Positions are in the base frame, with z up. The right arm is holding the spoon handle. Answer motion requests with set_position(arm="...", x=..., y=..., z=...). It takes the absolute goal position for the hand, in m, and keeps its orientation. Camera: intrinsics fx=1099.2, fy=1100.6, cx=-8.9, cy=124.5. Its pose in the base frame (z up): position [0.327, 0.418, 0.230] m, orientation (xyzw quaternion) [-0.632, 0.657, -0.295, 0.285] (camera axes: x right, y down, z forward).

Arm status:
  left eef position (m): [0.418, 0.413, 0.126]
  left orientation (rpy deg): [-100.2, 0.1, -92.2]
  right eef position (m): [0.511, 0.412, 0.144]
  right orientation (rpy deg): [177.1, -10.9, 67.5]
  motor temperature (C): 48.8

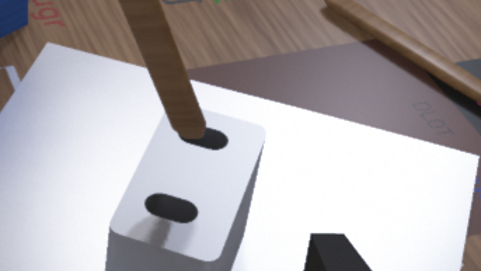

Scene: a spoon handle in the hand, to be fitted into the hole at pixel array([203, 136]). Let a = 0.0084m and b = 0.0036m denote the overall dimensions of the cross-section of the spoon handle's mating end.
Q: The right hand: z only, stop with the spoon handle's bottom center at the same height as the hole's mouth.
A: set_position(arm="right", x=0.511, y=0.412, z=0.132)

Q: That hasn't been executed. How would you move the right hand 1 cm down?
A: set_position(arm="right", x=0.511, y=0.412, z=0.134)

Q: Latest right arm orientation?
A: [177.1, -10.9, 67.5]
